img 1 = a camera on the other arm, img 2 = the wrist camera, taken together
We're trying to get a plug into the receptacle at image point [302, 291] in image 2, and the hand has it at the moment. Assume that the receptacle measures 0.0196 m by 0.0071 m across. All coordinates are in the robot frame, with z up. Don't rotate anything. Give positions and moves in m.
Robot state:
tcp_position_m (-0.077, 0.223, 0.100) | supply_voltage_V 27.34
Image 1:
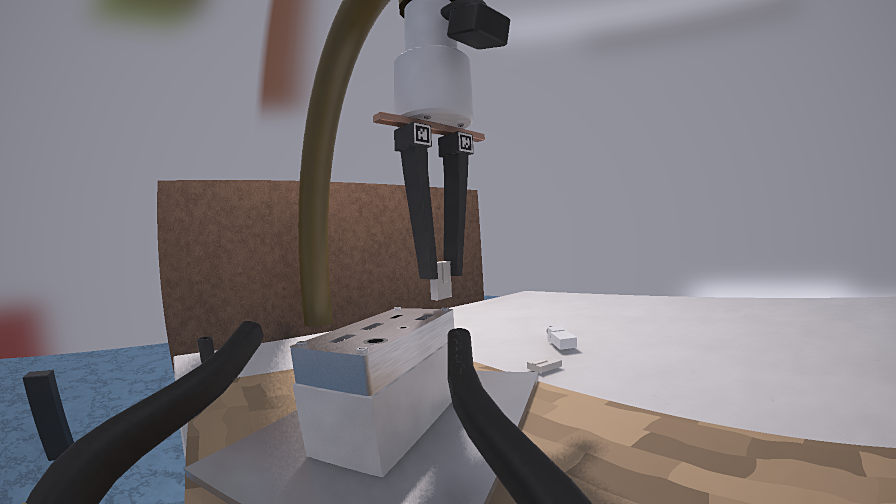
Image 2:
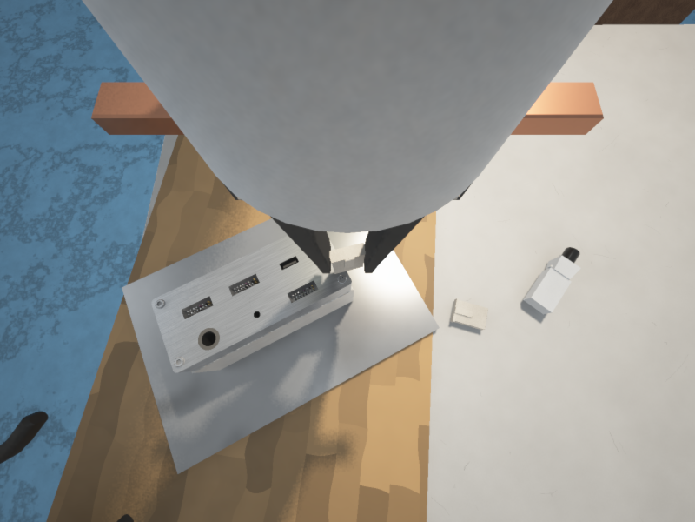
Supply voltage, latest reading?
27.34 V
